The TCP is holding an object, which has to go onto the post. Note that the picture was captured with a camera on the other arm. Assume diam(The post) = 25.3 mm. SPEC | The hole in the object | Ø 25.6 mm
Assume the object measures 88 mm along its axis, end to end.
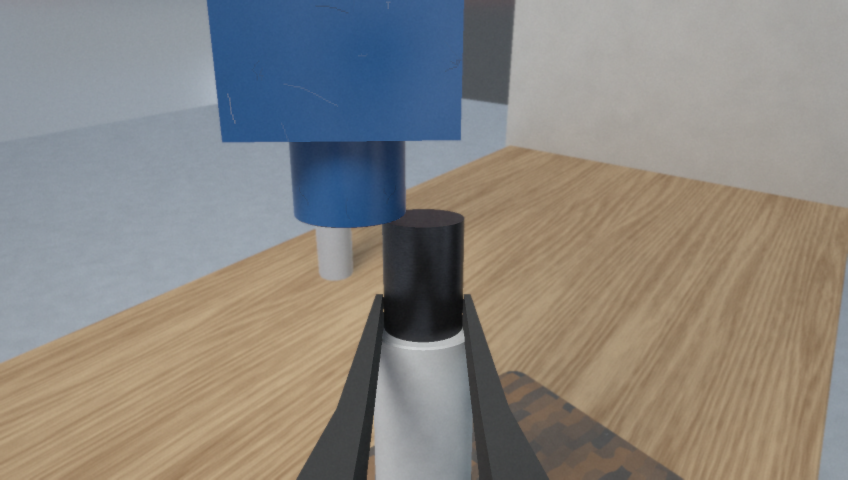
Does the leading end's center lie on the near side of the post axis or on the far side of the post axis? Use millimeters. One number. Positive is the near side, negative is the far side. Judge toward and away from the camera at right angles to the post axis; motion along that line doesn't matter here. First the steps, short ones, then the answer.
Leading end at (350, 212), post at (423, 217)
Gap along the axis ≈ 3.0 mm
Pushed straight on, it lands at (350, 222)
Its miss has a component of 4.0 px to the near side
Scale that way ≈ 0.76 px/mm
Offset = 4.0 / 0.76 = 5.3 mm
Answer: 5.3
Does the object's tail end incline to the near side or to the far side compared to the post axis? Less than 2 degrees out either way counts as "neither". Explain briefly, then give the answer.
If it were straight, the object would be seen about 78° from end-on
It's seen about 75° from end-on
Its tail end leans 78 - 75 = 3° to the near side, so its leading end points to the far side
Answer: Near side
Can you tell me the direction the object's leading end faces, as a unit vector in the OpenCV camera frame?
[0.00, 0.95, 0.31]
